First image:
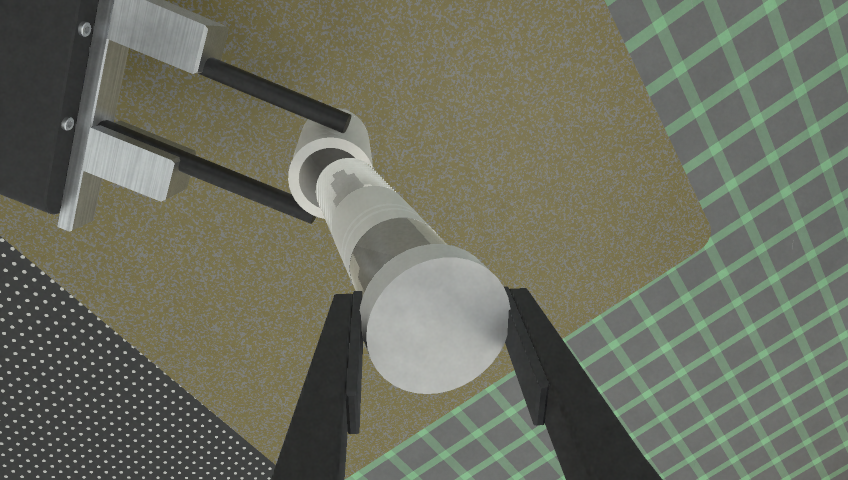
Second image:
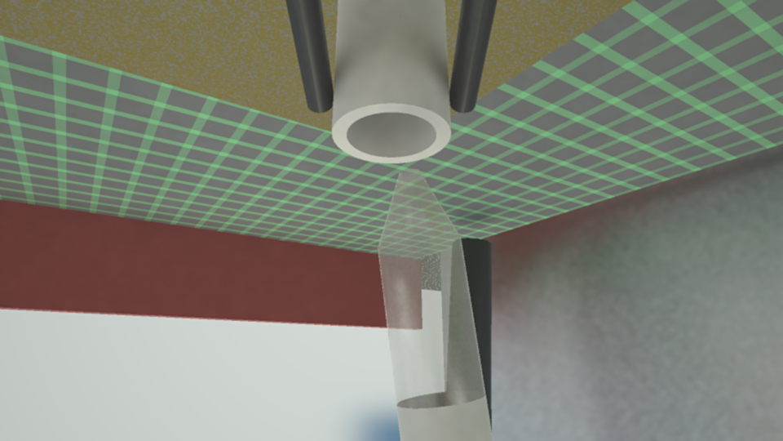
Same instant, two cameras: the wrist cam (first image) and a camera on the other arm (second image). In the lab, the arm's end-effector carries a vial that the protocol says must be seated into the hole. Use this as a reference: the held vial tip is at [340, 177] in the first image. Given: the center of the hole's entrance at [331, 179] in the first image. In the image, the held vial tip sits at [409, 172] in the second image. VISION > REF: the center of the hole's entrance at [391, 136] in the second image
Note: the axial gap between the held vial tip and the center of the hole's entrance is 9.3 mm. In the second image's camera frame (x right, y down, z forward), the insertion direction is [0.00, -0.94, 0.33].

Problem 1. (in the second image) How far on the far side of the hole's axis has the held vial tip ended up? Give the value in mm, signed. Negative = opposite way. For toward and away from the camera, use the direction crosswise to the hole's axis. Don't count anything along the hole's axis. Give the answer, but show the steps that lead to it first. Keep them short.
The second image: tip at [409, 172], hole at [391, 136]
The first image: tip at [340, 177], hole at [331, 179]
Let g be the gap along the axis, d the offset away from the second image's camera, and s the offset to the right in the second image
s ≈ 4.5 mm
In the second image it looks 8.9 mm out along the axis: 0.87 g + 0.49 d - 0.01 s = 8.9
In the first image it looks 2.7 mm across the axis (right is positive): 0.98 d + 0.22 s = 2.7
Solving: g = 9.3 mm, d = 1.7 mm
So: 1.7

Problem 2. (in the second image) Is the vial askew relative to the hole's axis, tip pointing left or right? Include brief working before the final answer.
Tip at [409, 172]
50 mm back along its center line: [437, 375]
If it were straight, that would be at [412, 378]
The difference has a component of 26.6 px right
At about 4.41 px/mm, that's 26.6 / 4.41 = 6.0 mm
Its rear end leans asin(6.0 / 50) = 7° that way, so its tip points left
So: Left

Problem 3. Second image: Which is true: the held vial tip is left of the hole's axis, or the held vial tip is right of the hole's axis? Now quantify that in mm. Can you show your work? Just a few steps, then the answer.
Tip at [409, 172], hole at [391, 136]
Gap along the axis ≈ 9.3 mm
Pushed straight in, it lands at [408, 140]
Its miss has a component of 17.3 px right
Scale that way ≈ 3.84 px/mm
Offset = 17.3 / 3.84 = 4.5 mm
So: Right, 4.5 mm

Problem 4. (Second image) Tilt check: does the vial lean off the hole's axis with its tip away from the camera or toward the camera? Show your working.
If it were straight, the vial would be seen about 65° from end-on
It's seen about 72° from end-on
Its rear end leans 72 - 65 = 7° away from the camera, so its tip points toward the camera
So: Toward
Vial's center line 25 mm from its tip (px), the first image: [352, 195]
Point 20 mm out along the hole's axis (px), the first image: [330, 198]
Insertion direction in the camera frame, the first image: [-0.12, -0.39, 0.91]
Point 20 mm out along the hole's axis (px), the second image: [391, 209]
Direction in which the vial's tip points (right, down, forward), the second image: [-0.12, -0.97, 0.21]
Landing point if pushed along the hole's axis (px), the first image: [340, 169]

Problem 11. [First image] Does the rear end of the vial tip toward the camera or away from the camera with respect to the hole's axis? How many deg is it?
Toward, 5°

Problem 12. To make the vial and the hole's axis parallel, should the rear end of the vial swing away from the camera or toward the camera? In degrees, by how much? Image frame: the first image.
Away, 5°
